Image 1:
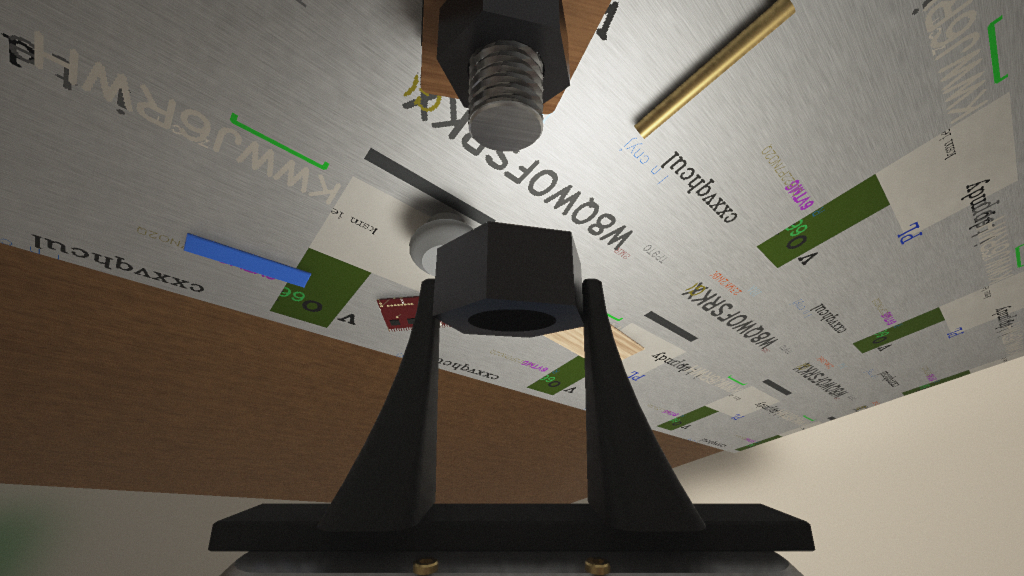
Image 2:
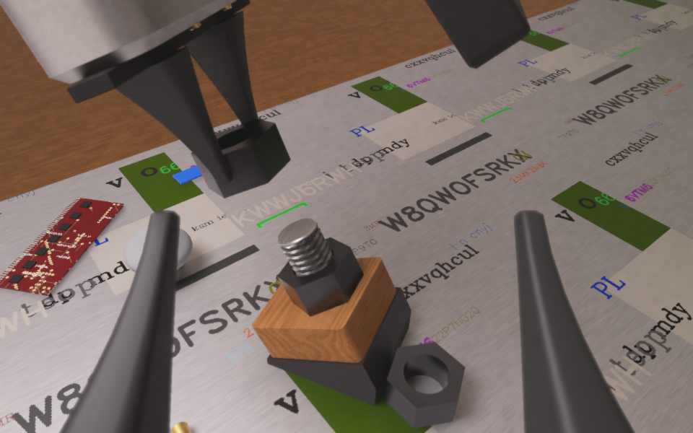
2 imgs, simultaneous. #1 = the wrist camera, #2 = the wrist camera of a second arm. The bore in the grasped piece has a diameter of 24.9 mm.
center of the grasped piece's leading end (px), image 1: (512, 255)
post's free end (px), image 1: (505, 130)
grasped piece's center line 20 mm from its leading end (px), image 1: (512, 320)
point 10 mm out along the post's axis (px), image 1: (505, 159)
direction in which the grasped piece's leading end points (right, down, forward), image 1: [0.00, -0.94, 0.33]
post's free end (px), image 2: (296, 230)
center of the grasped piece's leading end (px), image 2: (249, 174)
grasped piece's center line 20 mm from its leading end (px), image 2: (232, 139)
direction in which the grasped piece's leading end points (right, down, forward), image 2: [0.32, 0.82, 0.47]
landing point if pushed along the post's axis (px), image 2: (283, 235)
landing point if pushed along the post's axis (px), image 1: (512, 144)
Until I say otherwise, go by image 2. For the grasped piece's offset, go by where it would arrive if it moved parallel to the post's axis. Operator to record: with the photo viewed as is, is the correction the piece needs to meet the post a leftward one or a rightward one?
Rightward
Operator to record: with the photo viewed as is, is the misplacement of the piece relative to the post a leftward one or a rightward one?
Leftward
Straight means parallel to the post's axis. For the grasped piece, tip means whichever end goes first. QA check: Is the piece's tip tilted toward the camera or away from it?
The tip is tilted 2° away from the camera.
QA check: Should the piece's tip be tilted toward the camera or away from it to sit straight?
The tip should be tilted 2° toward the camera.
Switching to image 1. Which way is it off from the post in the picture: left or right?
Right
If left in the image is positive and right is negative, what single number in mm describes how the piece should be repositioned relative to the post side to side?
+2.0 mm
